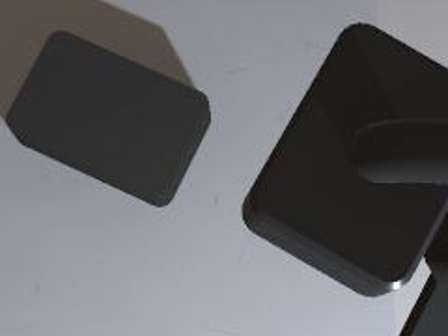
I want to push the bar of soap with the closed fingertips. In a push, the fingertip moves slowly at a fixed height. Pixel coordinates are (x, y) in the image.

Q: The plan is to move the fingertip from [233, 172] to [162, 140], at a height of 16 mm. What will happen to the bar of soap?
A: It slides along with almost no turn.
